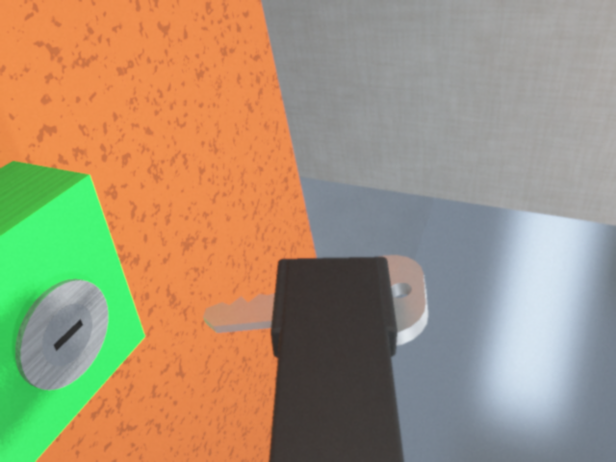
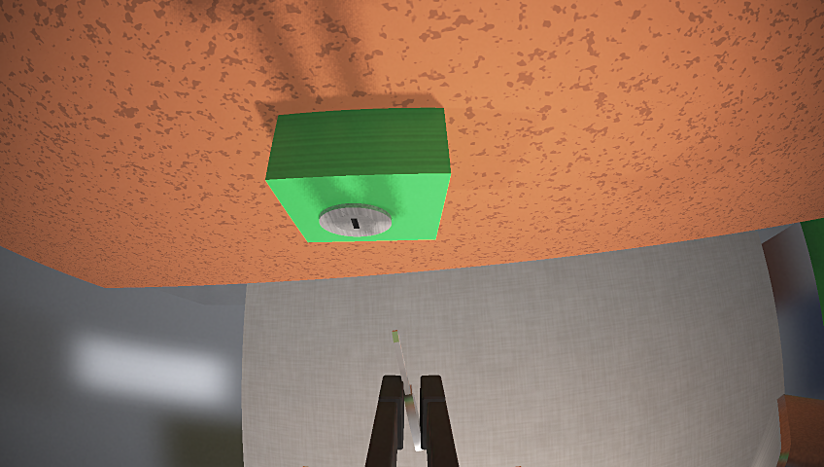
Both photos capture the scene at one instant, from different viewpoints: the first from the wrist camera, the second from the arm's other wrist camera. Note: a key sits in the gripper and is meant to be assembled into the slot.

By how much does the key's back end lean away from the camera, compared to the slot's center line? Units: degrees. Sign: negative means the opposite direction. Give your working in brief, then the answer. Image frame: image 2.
If it were straight, the key would be seen about 84° from end-on
It's seen about 100° from end-on
Its back end leans 100 - 84 = 16° farther from the camera, so its tip points closer to the camera
Answer: 16
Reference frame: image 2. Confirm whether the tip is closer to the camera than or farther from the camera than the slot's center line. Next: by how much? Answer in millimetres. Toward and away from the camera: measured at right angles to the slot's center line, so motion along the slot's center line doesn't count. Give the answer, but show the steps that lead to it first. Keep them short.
Image 2: tip at (394, 330), slot at (355, 223)
Image 1: tip at (206, 315), slot at (68, 334)
Let g be the gap along the axis, d the offset away from image 2's camera, and s the offset to the right in image 2
s ≈ 13.0 mm
In image 2 it looks 34.2 mm out along the axis: 0.92 g + 0.39 d - 0.02 s = 34.2
In image 1 it looks -11.1 mm across the axis (down is positive): -0.79 d - 0.61 s = -11.1
Solving: g = 35.8 mm, d = 4.0 mm
Answer: Farther, 4.0 mm
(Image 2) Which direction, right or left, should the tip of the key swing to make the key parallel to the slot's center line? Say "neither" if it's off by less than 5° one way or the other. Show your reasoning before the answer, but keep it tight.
Tip at (394, 330)
30 mm back along its center line: (413, 413)
If it were straight, that would be at (397, 422)
The difference has a component of 17.9 px right
At about 3.06 px/mm, that's 17.9 / 3.06 = 5.8 mm
Its back end leans asin(5.8 / 30) = 11° that way, so its tip points left
Answer: Right
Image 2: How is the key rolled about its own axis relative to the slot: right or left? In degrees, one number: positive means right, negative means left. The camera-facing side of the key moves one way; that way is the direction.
-1
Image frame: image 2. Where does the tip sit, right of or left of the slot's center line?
Right
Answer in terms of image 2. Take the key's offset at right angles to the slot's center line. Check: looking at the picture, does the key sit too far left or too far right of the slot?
Too far right
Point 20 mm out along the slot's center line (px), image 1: (140, 357)
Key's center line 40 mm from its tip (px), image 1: (413, 294)
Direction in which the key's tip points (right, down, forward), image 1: [-0.96, 0.13, 0.23]
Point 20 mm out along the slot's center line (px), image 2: (354, 280)
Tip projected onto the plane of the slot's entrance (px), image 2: (392, 228)
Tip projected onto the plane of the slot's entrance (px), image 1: (66, 277)
